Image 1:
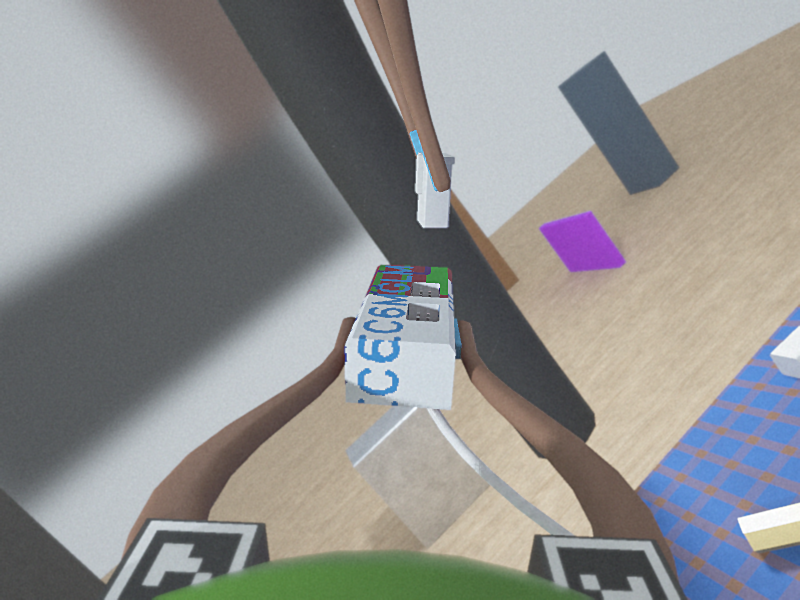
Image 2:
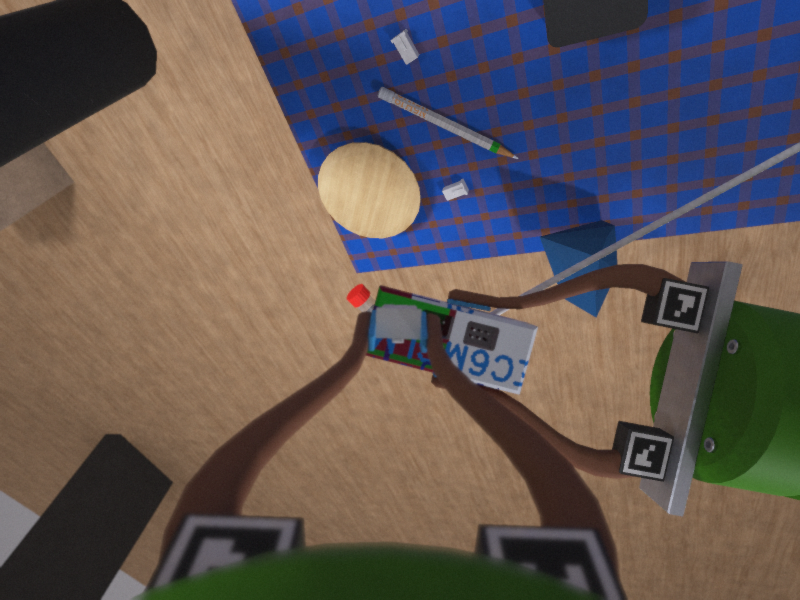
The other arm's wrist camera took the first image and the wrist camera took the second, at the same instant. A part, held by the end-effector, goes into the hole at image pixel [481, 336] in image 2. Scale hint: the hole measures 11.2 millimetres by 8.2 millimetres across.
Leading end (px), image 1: (432, 224)
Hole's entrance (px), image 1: (423, 311)
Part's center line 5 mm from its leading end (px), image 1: (433, 207)
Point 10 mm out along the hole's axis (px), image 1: (425, 274)
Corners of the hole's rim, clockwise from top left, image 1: (408, 302), (439, 304), (439, 322), (405, 320)
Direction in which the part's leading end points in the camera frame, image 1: [-0.03, 0.93, 0.37]
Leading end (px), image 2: (399, 317)
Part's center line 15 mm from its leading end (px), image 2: (398, 321)
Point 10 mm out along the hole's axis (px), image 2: (486, 340)
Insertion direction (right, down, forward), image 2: [0.00, -0.06, 1.00]
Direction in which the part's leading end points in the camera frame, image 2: [0.01, -0.05, 1.00]
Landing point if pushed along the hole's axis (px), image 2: (399, 312)
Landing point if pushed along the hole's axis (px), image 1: (429, 274)
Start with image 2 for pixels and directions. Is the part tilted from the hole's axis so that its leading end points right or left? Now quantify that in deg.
Right, 0.6 degrees
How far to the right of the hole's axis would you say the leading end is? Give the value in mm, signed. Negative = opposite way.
-27.7
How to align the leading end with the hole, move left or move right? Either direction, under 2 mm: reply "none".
Right
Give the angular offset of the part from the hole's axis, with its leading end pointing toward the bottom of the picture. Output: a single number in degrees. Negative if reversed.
+0.2
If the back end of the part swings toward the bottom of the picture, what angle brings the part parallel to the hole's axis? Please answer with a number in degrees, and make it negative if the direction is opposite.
+0.2
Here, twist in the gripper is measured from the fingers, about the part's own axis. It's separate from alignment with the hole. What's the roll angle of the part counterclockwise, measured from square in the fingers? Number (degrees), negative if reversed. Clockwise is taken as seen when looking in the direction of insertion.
0.0
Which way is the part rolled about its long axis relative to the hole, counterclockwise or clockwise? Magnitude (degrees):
Counterclockwise, 12.2 degrees
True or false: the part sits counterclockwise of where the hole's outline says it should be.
True.
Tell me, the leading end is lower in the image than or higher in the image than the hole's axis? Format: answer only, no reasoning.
Higher
